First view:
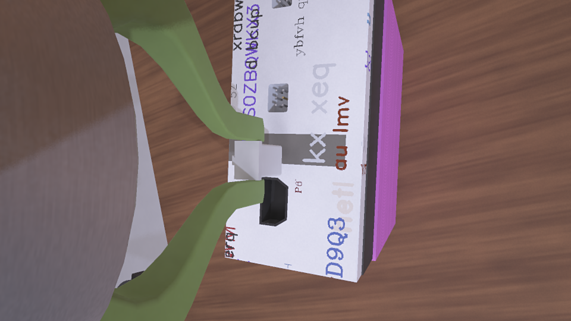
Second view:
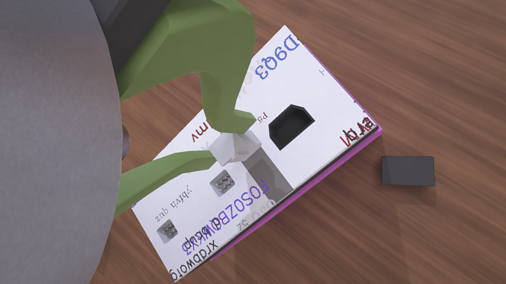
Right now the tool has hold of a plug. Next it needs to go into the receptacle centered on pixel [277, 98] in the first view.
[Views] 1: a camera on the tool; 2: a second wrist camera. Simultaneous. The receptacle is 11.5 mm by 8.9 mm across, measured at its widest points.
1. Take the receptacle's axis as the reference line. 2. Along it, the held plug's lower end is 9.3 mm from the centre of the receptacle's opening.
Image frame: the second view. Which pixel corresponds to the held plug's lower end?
(247, 145)

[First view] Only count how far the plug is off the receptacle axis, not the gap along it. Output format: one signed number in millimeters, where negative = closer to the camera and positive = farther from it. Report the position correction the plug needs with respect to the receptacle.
7.3

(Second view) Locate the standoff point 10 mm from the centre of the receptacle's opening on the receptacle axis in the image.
(210, 186)

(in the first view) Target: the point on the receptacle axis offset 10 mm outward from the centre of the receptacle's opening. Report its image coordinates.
(266, 93)

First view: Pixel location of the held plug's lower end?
(271, 160)

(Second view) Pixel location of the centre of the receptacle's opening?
(222, 183)

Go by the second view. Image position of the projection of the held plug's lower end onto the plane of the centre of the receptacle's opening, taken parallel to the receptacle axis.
(256, 145)

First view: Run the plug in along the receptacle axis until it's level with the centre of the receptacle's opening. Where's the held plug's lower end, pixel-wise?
(281, 160)

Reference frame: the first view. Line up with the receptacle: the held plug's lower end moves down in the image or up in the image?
Up

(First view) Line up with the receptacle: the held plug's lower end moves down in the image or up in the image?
Up

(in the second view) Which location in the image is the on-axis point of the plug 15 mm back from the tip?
(230, 145)

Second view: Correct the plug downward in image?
Yes

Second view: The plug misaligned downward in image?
No
